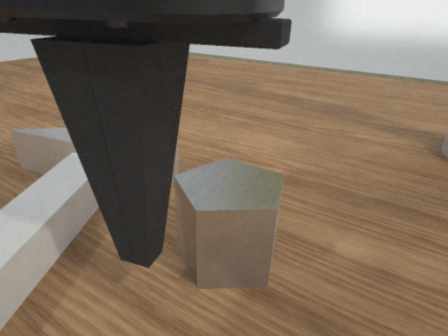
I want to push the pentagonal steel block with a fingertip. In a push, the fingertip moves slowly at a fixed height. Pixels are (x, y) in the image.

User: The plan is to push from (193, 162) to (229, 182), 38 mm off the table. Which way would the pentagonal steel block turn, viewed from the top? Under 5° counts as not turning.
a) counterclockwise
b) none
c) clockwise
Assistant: c

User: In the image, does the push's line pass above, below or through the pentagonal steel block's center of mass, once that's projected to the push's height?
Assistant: Above it
